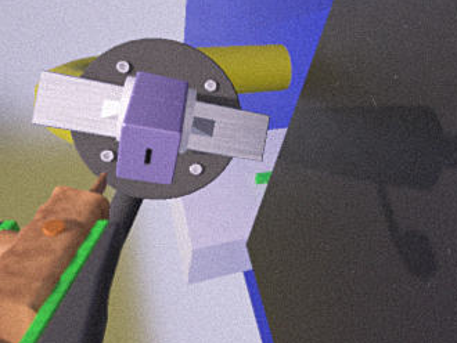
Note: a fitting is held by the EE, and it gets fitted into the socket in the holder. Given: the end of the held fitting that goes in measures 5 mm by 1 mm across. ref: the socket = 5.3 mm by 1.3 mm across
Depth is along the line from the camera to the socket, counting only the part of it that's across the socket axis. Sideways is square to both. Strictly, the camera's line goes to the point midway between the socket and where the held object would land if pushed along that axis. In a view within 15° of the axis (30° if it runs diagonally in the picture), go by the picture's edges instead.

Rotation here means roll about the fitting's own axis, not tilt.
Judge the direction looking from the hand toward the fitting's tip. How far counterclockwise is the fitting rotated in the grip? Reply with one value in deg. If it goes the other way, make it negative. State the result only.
-18
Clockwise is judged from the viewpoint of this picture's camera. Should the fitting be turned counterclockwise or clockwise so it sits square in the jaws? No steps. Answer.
Counterclockwise
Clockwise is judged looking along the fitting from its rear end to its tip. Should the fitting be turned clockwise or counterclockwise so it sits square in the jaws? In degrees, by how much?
18° counterclockwise
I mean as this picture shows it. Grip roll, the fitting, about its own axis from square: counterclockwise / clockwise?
Clockwise
